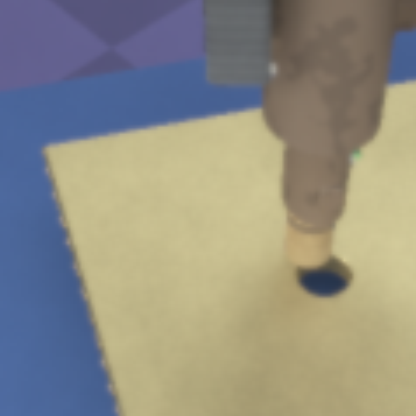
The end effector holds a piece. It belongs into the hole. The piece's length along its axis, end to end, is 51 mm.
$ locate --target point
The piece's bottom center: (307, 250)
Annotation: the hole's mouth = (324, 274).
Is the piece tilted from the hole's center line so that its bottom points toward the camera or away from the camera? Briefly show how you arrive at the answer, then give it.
If it were straight, the piece would be seen about 43° from end-on
It's seen about 45° from end-on
Its upper end leans 45 - 43 = 2° away from the camera, so its bottom points toward the camera
=> toward

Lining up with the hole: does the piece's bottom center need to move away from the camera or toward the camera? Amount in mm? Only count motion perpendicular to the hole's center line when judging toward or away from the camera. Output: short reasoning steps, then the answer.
Bottom at (307, 250), hole at (324, 274)
Gap along the axis ≈ 0.3 mm
Pushed straight in, it lands at (307, 252)
Its miss has a component of 21.2 px away from the camera
Scale that way ≈ 6.81 px/mm
Offset = 21.2 / 6.81 = 3.1 mm
=> toward, 3.1 mm

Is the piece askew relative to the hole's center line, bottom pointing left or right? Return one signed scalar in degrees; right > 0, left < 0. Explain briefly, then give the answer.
Bottom at (307, 250)
20 mm back along its center line: (322, 103)
If it were straight, that would be at (313, 109)
The difference has a component of 8.5 px right
At about 10.03 px/mm, that's 8.5 / 10.03 = 0.8 mm
Its upper end leans asin(0.8 / 20) = 2° that way, so its bottom points left
=> -2

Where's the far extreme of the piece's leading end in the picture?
(308, 232)

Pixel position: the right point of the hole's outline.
(351, 276)

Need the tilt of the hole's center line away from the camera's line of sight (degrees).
42°

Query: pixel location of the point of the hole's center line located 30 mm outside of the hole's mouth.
(338, 50)

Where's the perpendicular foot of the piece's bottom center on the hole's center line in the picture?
(324, 272)

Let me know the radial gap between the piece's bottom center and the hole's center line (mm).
3.7 mm
